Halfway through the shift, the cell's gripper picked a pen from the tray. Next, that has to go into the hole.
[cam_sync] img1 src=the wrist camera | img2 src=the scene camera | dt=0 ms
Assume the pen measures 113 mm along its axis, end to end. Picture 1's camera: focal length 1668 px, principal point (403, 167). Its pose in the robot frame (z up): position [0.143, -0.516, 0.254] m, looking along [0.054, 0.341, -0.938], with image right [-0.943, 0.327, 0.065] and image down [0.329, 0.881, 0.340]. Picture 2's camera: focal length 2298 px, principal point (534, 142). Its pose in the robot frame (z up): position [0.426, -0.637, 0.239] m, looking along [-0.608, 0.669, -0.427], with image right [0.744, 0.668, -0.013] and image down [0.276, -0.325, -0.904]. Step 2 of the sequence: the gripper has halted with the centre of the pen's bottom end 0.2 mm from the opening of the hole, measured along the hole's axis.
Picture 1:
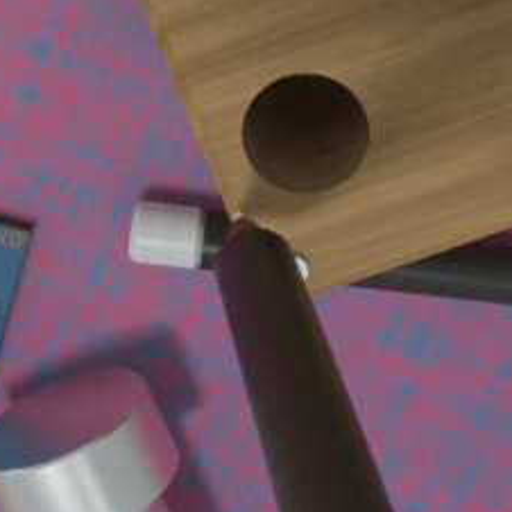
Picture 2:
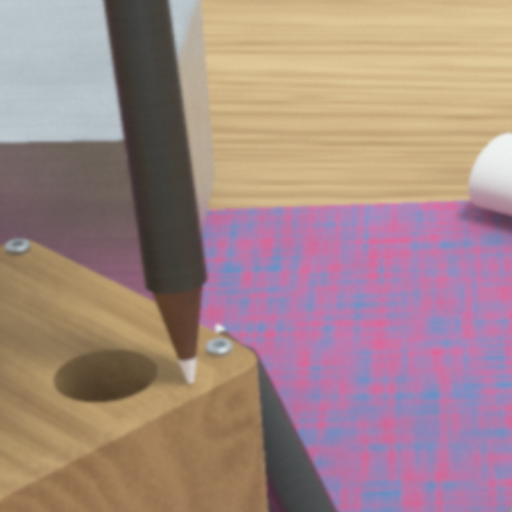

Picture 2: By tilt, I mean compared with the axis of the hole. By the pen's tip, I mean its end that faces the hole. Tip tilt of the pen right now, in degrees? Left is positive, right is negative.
-2.6°

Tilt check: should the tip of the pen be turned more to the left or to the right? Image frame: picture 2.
left

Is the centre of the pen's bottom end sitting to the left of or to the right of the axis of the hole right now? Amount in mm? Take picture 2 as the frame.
Right, 13 mm

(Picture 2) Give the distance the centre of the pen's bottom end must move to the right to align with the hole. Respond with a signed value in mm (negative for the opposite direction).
-13

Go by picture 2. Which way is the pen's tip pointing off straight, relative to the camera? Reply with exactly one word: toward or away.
toward

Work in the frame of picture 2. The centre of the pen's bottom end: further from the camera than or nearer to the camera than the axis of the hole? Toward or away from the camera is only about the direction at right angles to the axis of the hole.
Nearer

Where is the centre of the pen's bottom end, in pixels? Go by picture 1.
(238, 215)

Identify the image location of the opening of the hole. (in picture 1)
(305, 134)

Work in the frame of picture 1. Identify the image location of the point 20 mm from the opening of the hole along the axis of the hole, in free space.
(307, 189)

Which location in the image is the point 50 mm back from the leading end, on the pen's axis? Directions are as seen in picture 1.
(296, 391)

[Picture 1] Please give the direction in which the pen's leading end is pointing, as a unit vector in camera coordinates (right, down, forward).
[-0.21, -0.33, 0.92]

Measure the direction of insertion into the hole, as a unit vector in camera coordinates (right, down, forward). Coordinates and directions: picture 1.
[-0.06, -0.34, 0.94]

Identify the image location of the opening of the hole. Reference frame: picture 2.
(105, 375)

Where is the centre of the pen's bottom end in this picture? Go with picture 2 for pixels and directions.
(190, 381)

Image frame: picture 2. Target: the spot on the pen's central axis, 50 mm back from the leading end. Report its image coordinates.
(147, 76)

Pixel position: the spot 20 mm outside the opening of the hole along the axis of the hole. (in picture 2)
(93, 263)

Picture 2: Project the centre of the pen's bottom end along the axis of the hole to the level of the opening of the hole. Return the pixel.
(190, 383)

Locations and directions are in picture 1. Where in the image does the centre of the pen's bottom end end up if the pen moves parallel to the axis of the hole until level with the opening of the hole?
(238, 215)

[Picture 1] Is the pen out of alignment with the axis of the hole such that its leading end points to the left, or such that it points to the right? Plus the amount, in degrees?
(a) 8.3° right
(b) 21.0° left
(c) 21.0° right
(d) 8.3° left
d

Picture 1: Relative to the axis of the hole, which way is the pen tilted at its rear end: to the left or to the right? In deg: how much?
Right, 8.3°

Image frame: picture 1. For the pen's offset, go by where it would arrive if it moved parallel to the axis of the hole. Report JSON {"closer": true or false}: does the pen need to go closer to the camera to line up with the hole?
{"closer": true}

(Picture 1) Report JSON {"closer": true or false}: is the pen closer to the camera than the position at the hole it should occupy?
{"closer": false}
